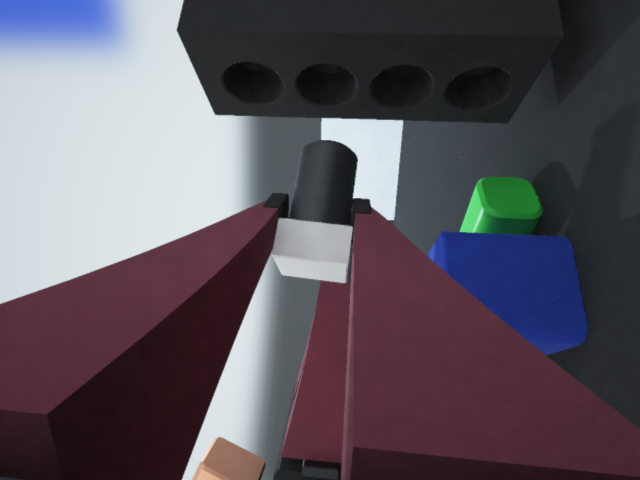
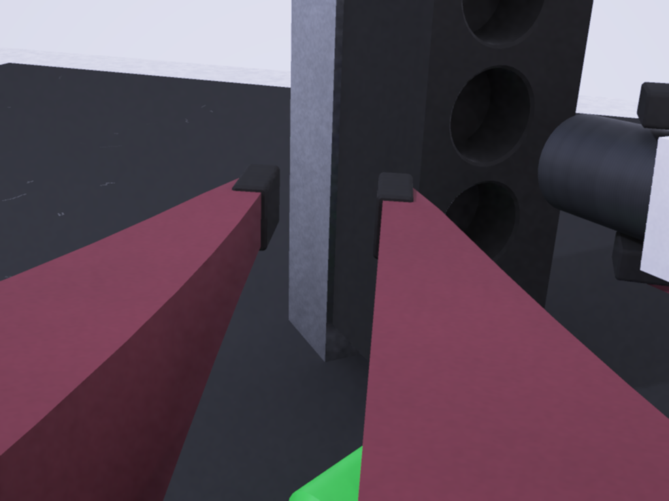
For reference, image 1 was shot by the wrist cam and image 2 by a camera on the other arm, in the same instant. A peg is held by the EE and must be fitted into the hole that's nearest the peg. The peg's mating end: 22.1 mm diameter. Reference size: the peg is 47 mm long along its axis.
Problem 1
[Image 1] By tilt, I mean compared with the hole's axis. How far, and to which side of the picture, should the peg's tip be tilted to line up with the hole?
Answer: 4° to the left
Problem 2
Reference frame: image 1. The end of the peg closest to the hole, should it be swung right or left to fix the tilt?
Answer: It should be swung left.
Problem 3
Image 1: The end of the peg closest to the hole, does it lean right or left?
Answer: It leans right.
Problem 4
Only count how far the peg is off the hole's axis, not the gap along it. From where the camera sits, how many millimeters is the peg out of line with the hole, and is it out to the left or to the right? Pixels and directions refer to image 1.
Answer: 3.2 mm, to the right
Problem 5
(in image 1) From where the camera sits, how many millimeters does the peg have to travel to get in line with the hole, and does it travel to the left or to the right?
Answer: 3.2 mm, to the left
